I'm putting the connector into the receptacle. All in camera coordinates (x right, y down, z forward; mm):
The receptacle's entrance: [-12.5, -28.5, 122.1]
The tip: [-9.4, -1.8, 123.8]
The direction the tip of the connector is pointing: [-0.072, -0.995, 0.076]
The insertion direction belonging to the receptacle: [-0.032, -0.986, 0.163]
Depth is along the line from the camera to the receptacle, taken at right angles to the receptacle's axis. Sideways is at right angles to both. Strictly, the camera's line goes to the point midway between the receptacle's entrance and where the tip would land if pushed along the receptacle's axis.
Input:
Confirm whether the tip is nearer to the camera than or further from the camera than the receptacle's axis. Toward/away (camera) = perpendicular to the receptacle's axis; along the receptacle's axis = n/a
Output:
further
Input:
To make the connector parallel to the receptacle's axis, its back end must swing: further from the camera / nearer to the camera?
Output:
nearer
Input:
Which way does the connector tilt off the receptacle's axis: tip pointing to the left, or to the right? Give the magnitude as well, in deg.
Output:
3 deg left
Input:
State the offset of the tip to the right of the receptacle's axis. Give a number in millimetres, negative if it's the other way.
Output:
3
